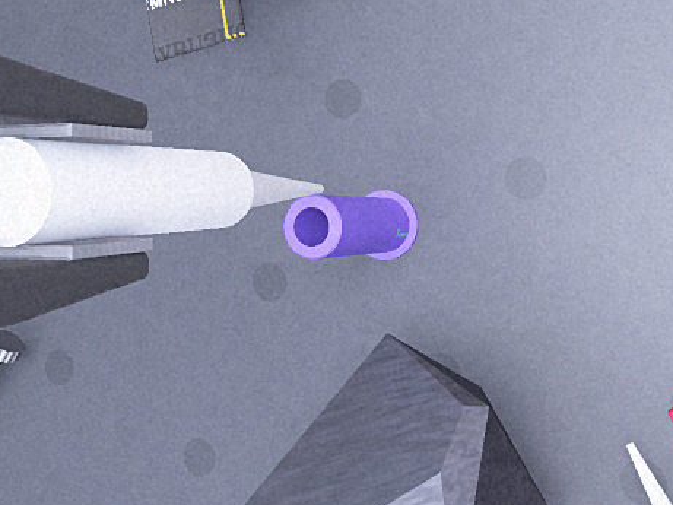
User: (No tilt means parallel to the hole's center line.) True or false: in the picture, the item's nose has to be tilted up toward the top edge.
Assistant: False

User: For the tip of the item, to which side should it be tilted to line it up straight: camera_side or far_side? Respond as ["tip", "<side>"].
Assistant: ["tip", "camera_side"]

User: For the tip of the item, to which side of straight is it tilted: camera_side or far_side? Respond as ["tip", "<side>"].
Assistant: ["tip", "far_side"]

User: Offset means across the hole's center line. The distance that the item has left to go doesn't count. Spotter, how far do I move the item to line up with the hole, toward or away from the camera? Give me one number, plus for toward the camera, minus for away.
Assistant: -4.2 mm

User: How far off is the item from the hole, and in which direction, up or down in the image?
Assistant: 8.2 mm up
